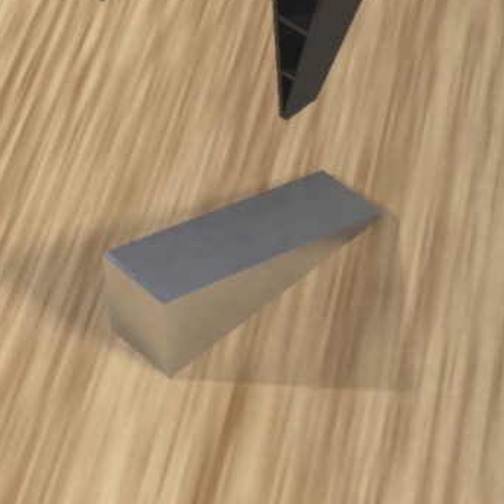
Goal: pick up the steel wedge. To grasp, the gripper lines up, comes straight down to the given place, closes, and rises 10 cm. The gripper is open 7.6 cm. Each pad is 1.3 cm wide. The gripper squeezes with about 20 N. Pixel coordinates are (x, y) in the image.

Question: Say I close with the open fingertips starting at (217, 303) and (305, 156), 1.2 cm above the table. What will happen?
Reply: A finger hits the steel wedge on the way in.
